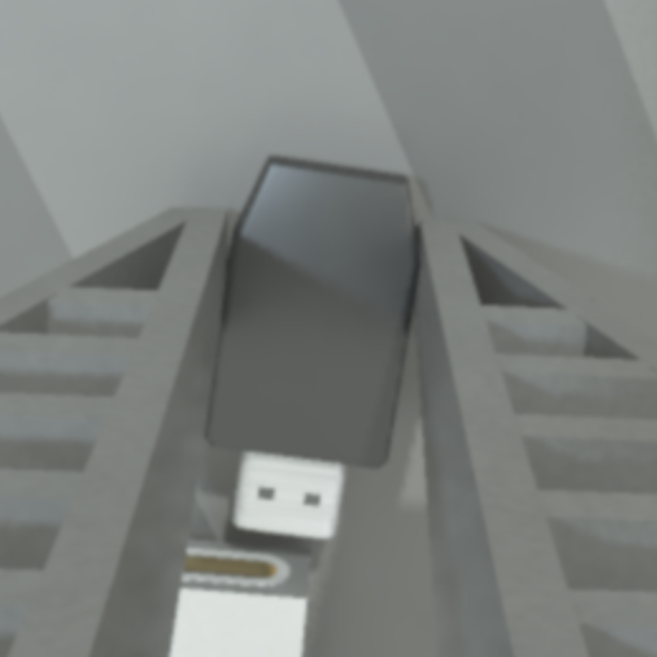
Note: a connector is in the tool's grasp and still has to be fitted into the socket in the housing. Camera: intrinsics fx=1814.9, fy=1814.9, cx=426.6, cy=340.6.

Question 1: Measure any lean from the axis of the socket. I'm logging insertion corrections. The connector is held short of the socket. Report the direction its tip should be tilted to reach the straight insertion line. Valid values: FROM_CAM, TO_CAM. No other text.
FROM_CAM
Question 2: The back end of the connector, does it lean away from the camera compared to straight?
Yes
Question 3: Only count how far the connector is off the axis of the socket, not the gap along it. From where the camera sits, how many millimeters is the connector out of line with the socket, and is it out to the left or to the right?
4.8 mm, to the right
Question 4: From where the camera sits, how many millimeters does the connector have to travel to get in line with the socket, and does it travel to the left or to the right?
4.8 mm, to the left
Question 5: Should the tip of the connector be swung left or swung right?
It should be swung right.
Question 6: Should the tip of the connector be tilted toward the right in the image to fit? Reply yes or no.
yes
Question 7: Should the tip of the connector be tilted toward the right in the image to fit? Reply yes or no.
yes
